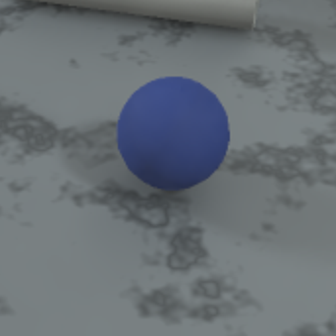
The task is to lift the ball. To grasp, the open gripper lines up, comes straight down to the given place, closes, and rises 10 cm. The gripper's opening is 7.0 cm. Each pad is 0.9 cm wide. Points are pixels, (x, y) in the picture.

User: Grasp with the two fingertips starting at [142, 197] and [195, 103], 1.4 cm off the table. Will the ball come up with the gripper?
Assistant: Yes
